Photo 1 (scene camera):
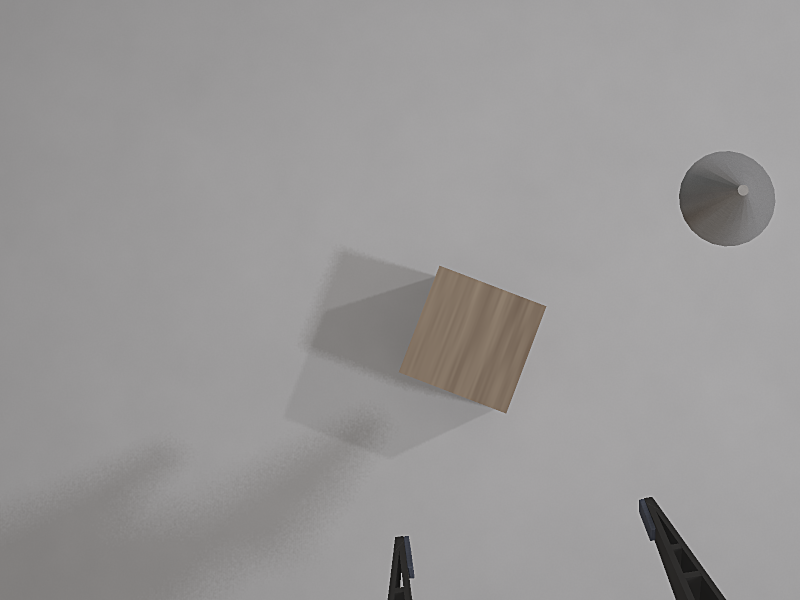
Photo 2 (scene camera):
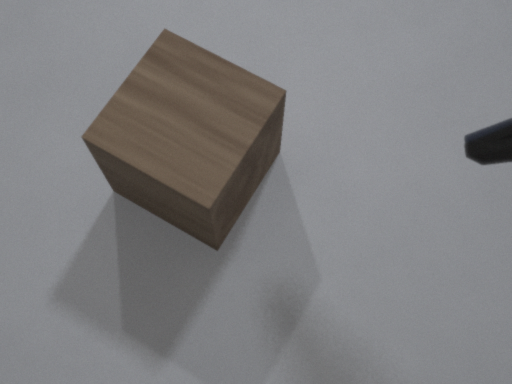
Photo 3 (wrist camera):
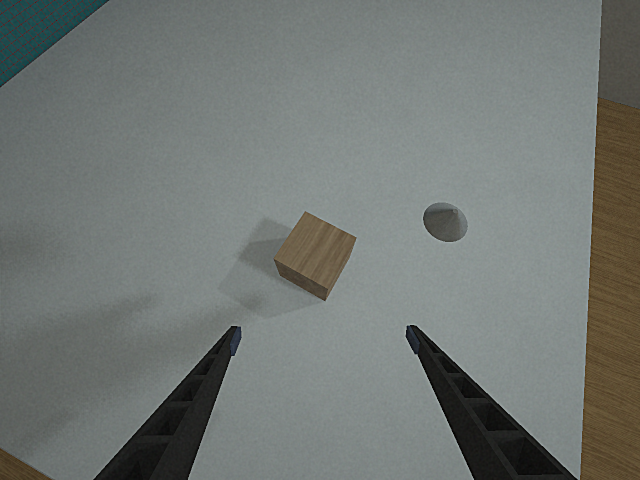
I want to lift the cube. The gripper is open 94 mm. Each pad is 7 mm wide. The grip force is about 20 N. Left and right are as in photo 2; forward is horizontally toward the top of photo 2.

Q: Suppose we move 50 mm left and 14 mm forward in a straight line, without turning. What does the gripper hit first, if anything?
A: Nothing
